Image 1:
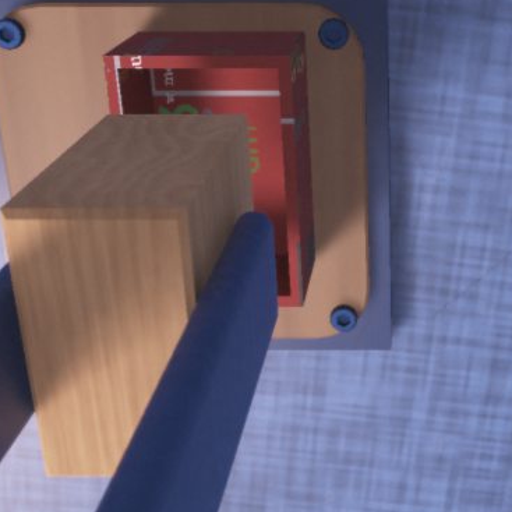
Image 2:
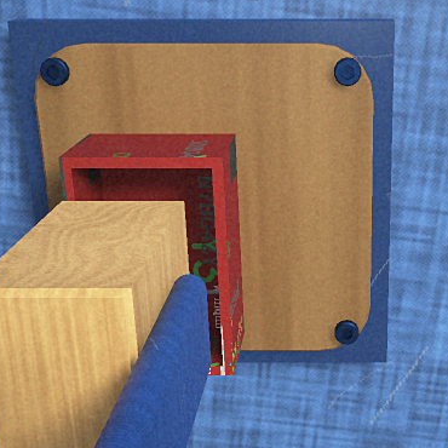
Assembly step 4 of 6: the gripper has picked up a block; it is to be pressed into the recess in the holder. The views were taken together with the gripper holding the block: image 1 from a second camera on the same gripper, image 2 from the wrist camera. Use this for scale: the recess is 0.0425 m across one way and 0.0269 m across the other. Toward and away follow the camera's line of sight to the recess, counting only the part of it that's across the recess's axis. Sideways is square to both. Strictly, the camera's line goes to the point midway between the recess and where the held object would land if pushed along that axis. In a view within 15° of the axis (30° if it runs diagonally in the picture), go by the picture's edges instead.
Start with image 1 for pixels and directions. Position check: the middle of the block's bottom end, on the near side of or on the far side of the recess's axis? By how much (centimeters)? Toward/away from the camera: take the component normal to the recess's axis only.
Far side, 0.07 cm
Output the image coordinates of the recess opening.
[208, 187]
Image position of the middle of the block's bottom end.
[189, 223]
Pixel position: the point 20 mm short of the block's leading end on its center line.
[157, 276]
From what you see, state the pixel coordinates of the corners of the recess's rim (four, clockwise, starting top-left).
[117, 68], [278, 68], [291, 296], [144, 296]
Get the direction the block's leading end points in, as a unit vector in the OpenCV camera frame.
[0.00, -0.37, 0.93]
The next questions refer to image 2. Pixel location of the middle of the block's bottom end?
[133, 296]
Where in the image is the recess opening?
[150, 271]
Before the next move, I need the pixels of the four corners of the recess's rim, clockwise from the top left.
[71, 168], [211, 168], [223, 366], [94, 366]
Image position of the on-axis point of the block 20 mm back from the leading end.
[105, 344]
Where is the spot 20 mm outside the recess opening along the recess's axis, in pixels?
[127, 312]
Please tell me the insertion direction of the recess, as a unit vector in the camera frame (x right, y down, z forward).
[0.00, -0.37, 0.93]
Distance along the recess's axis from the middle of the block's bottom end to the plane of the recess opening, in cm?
1.46 cm
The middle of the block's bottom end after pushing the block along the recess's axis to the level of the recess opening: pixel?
[150, 267]
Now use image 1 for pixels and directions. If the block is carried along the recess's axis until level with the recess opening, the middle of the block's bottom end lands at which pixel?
[208, 192]
